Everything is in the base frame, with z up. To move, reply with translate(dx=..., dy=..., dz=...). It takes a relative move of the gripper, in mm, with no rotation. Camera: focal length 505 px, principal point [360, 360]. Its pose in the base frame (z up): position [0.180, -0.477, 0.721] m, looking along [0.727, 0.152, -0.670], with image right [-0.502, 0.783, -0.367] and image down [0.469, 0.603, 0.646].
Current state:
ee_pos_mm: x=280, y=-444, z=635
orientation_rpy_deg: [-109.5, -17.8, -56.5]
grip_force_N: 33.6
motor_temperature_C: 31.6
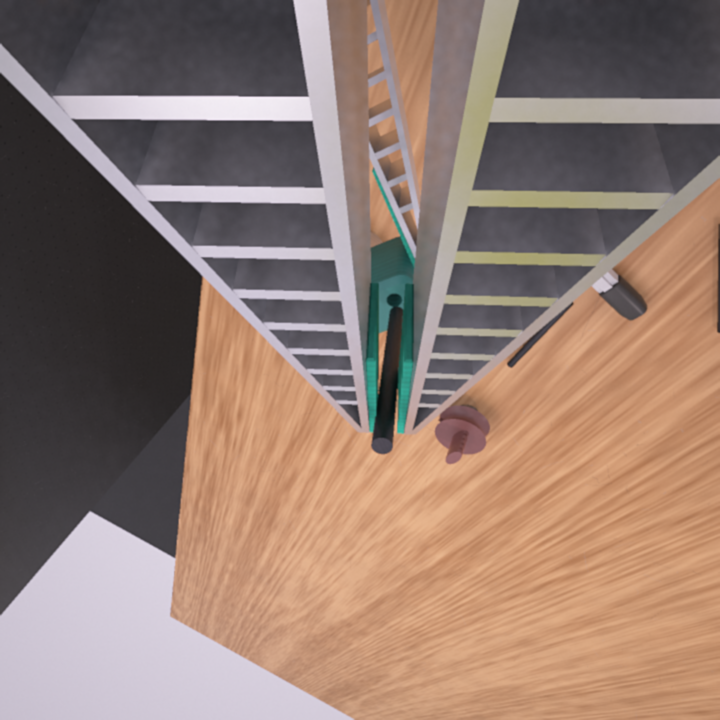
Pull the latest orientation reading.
[-109.5, -17.8, -56.5]

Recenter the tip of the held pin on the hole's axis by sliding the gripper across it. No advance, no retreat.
translate(dx=-1, dy=-2, dz=0)
